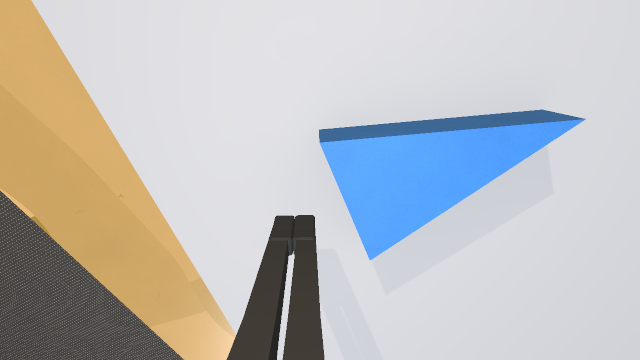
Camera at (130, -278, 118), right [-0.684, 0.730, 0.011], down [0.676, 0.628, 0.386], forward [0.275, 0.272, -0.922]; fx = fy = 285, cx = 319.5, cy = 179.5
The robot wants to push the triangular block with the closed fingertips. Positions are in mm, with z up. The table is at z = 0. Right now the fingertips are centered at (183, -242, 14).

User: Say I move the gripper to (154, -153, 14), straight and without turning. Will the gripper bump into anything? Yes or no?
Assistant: Yes

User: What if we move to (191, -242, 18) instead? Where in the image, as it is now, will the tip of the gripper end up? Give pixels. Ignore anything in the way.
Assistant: (281, 240)

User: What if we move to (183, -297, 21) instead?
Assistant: (173, 139)

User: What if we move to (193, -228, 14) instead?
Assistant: (303, 255)

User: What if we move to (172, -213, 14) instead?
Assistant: (361, 245)

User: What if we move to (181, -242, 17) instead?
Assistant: (297, 224)
